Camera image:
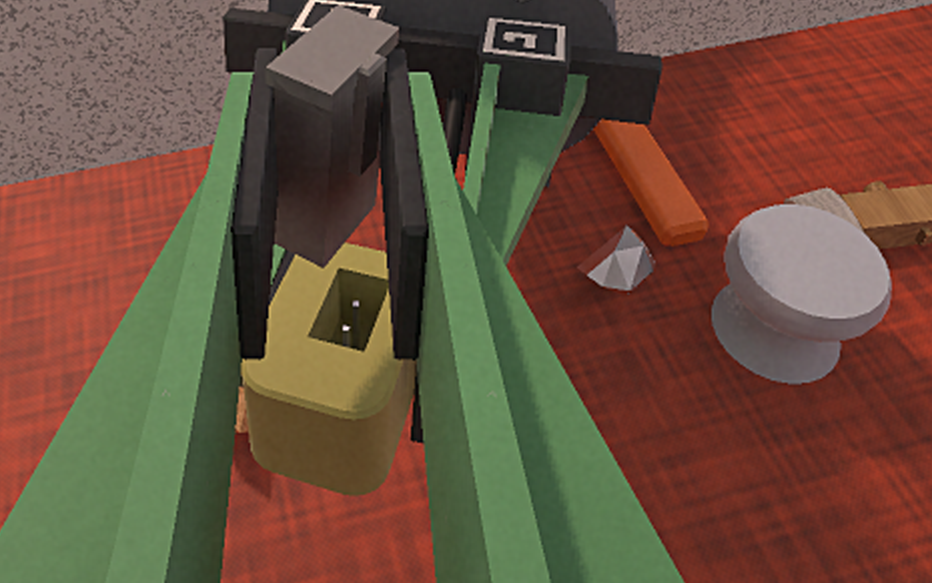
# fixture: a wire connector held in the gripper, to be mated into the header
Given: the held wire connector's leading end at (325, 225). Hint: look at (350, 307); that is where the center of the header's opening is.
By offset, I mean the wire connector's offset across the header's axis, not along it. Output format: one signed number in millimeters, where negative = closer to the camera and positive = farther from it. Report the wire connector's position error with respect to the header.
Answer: -1.7

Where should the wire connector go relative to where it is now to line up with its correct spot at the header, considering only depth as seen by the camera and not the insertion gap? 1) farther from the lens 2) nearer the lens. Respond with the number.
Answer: 1

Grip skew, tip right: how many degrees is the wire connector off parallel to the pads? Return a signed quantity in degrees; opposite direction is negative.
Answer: -2

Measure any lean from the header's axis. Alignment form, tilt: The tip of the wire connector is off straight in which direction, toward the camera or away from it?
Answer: The tip is off straight by 3° away from the camera.

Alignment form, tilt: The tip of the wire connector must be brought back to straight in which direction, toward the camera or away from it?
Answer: The tip must be brought back 3° toward the camera.

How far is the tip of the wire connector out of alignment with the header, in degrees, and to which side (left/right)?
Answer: 4 degrees, left

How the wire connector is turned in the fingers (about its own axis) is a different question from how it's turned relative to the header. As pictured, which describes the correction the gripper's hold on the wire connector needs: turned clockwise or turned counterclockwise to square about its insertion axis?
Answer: It needs to be turned counterclockwise.

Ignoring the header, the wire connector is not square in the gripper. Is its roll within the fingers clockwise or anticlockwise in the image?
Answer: Clockwise

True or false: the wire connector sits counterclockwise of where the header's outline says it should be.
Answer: False.

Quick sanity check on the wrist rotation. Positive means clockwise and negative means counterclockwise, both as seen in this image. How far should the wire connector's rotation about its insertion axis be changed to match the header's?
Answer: -13°

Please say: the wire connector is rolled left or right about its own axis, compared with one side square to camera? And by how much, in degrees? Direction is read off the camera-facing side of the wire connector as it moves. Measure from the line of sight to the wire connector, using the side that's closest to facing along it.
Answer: left, 30°

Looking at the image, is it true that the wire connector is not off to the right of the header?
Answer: Yes
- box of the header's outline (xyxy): [307, 267, 391, 352]
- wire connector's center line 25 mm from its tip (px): (334, 47)
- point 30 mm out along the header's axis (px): (349, 116)
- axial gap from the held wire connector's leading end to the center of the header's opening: 15.9 mm
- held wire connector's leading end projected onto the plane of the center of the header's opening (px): (328, 318)
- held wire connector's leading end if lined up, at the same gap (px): (350, 214)
